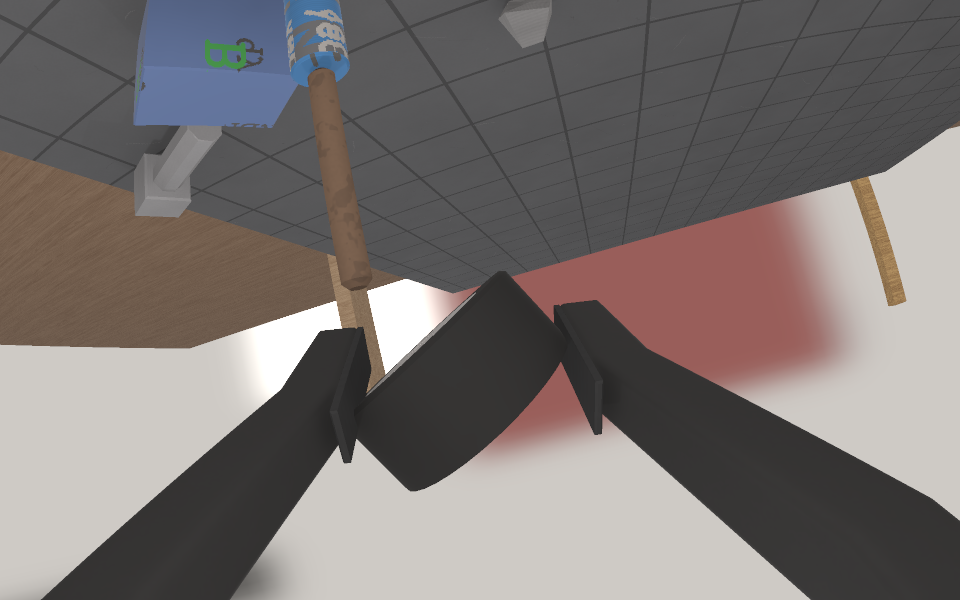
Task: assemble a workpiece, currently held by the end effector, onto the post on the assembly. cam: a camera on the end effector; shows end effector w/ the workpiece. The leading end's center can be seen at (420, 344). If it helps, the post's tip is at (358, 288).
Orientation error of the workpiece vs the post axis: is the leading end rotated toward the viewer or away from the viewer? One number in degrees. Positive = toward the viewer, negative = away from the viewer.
+5
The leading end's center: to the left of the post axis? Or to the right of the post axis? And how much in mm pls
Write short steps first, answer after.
Leading end at (420, 344), post at (358, 288)
Gap along the axis ≈ 11.7 mm
Pushed straight on, it lands at (406, 283)
Its miss has a component of 48.1 px to the right
Scale that way ≈ 5.45 px/mm
Offset = 48.1 / 5.45 = 8.8 mm
Final answer: 8.8 mm right
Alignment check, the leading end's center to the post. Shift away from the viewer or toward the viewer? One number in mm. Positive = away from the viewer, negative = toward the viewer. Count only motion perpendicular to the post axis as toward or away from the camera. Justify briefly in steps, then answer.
Leading end at (420, 344), post at (358, 288)
Gap along the axis ≈ 11.7 mm
Pushed straight on, it lands at (406, 283)
Its miss has a component of 6.3 px away from the viewer
Scale that way ≈ 1.12 px/mm
Offset = 6.3 / 1.12 = 5.6 mm
Final answer: -5.6
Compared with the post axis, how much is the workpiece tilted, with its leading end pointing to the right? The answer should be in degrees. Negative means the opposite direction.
-30
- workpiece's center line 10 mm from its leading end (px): (457, 382)
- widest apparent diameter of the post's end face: 18 px
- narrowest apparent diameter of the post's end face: 4 px
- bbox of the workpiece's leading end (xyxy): [340, 268, 502, 420]
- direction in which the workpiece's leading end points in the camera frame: [-0.68, -0.73, -0.04]
